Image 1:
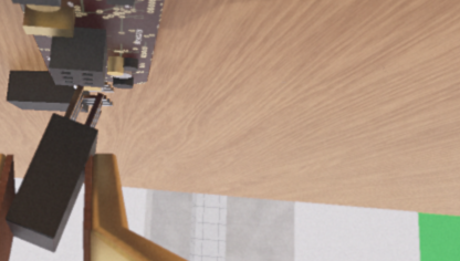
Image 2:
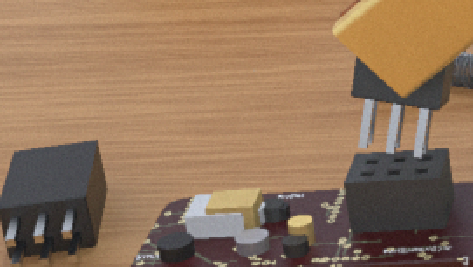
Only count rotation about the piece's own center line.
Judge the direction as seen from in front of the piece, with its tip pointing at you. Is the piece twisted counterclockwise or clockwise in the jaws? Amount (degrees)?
Counterclockwise, 3.0°

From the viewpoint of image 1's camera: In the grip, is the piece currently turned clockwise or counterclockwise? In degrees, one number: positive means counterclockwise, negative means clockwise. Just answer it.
-3.0
